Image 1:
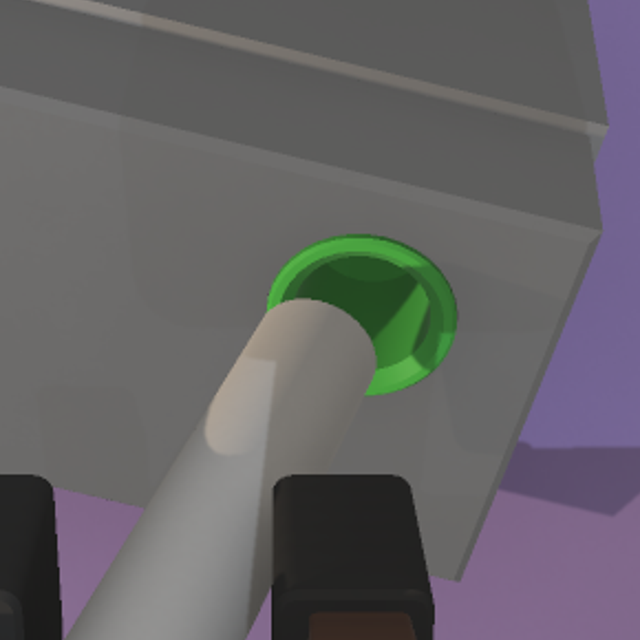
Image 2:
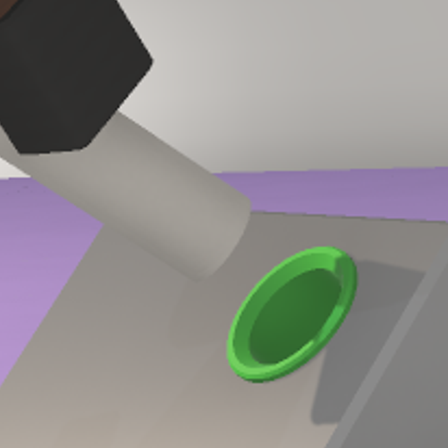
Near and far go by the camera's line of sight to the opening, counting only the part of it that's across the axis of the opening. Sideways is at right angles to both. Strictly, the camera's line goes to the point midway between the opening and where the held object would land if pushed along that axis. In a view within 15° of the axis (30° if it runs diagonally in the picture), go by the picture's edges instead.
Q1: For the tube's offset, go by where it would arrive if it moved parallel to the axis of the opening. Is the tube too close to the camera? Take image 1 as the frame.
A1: Yes.
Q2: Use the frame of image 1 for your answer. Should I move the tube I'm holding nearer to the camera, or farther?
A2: I should move it farther.
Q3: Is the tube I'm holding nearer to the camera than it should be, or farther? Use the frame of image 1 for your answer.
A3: It's nearer than it should be.
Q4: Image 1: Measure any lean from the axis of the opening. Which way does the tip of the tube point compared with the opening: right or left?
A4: Right
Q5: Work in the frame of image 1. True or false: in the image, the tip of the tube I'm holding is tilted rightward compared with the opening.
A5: True
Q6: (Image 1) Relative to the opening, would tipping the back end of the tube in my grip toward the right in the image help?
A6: Yes
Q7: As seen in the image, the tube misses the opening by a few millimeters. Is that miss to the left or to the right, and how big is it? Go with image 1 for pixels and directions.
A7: To the left, 4 mm
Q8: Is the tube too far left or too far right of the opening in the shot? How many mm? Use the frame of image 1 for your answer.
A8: Left, 4 mm
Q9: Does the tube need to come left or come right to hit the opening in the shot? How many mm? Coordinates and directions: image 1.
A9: Right, 4 mm
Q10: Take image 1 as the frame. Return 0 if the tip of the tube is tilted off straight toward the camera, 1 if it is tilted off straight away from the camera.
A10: 0
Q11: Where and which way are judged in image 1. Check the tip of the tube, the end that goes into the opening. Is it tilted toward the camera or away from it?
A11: Toward the camera
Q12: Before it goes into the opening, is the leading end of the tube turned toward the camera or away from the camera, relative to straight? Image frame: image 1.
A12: toward
